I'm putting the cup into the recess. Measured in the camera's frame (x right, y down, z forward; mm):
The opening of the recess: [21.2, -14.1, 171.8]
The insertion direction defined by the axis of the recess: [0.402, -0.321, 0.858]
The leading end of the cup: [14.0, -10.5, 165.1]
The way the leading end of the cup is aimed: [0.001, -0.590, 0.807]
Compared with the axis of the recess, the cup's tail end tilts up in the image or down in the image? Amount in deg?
16° down
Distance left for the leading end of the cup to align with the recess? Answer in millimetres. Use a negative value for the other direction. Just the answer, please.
-3.5
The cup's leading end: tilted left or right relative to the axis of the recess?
left
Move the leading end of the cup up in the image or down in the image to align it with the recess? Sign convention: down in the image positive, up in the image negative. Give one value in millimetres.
-1.0
